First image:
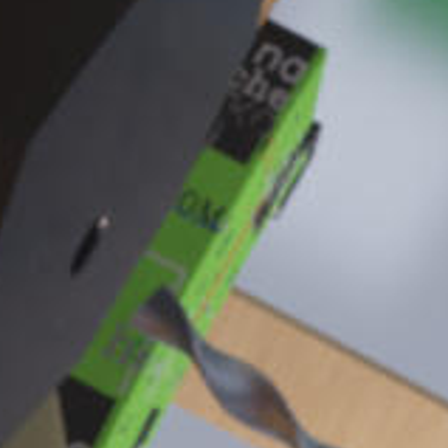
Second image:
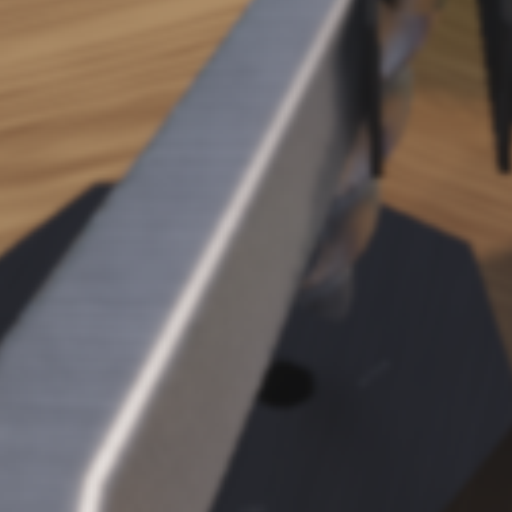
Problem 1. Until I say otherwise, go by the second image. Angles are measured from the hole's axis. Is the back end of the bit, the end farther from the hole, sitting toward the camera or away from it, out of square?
Toward the camera
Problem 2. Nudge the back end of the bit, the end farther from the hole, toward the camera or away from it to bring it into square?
Away from it
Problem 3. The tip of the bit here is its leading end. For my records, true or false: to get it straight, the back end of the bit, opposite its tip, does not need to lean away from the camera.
False
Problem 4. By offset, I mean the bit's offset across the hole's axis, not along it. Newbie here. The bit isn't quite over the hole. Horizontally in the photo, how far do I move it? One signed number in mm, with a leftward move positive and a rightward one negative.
+4 mm
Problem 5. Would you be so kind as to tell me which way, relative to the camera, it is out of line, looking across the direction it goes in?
Away from the camera
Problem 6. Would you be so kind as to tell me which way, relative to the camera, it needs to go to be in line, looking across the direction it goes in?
Toward the camera
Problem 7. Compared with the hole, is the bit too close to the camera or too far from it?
Too far
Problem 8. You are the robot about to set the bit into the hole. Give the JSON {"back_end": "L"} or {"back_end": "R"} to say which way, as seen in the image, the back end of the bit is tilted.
{"back_end": "R"}
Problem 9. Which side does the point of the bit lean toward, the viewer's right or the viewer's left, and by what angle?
The viewer's left, 11°
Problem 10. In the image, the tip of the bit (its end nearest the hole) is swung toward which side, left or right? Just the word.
left
